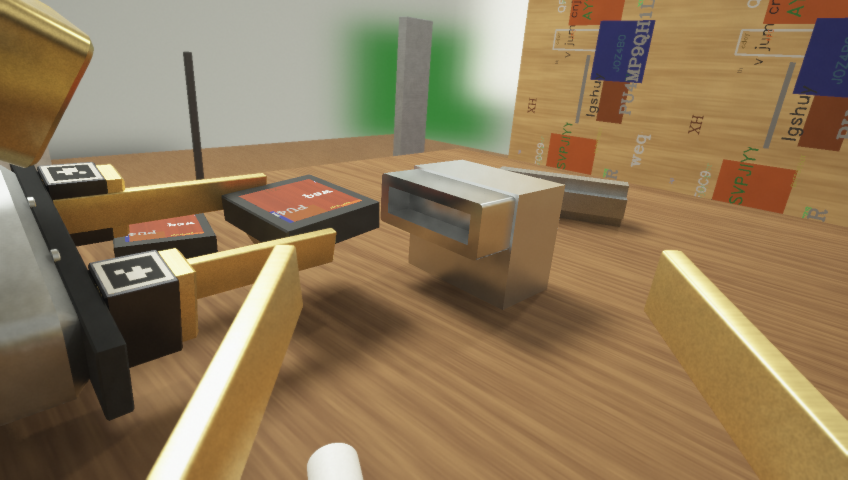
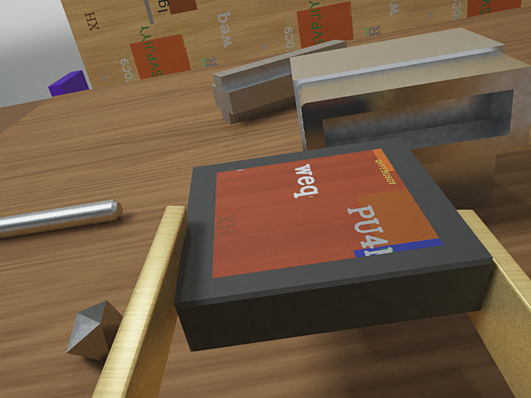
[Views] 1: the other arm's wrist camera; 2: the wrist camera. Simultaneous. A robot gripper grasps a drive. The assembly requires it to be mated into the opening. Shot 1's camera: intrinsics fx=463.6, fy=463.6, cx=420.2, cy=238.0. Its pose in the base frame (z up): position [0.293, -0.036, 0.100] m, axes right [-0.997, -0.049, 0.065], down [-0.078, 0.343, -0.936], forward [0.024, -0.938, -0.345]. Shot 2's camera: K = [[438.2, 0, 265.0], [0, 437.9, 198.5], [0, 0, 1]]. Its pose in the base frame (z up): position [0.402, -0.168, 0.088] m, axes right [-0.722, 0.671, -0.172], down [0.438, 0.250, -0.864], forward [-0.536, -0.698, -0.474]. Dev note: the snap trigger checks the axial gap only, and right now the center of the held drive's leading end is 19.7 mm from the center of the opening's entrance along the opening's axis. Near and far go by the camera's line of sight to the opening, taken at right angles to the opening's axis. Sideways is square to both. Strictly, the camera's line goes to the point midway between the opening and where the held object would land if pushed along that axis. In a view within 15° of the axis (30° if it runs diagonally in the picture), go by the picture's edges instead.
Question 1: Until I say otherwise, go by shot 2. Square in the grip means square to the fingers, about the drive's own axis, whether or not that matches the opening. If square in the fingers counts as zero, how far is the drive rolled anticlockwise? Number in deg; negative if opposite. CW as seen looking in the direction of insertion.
8
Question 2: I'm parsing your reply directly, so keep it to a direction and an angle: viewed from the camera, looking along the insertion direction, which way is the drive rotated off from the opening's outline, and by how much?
clockwise 2°
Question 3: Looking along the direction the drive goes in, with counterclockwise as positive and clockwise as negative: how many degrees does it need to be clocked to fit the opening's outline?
2°
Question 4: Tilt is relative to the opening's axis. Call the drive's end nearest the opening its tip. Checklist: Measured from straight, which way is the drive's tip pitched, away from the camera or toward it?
The tip is pitched 6° toward the camera.
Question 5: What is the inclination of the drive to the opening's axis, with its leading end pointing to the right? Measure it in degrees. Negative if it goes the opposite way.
-3
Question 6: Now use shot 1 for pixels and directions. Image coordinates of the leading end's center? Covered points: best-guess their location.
(343,198)
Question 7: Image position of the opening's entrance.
(425,213)
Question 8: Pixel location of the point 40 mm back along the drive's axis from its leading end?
(264,222)
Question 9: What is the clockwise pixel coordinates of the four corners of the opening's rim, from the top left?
(388,186), (470,214), (467,245), (387,212)
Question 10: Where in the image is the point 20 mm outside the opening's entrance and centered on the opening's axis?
(389,221)
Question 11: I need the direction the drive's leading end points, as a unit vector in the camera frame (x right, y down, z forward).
[0.68, -0.29, 0.68]
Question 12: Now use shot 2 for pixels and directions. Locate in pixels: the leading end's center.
(298,172)
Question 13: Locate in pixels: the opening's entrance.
(416,127)
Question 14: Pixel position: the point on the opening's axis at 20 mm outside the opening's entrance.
(439,155)
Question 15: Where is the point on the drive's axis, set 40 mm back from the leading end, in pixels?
(329,287)
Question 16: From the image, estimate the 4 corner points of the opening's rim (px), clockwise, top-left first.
(322,119), (513,89), (509,134), (327,161)
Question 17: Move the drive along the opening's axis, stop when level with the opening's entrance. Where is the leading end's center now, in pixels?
(295,142)
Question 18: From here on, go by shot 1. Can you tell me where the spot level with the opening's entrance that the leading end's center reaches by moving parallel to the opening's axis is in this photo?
(377,193)
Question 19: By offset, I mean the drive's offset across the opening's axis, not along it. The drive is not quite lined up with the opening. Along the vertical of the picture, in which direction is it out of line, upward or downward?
Upward
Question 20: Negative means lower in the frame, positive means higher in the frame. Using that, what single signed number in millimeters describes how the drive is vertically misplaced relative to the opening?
+13.1 mm
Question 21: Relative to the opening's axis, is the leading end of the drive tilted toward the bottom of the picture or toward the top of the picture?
Up
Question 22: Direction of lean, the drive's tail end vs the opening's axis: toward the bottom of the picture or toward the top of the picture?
Down
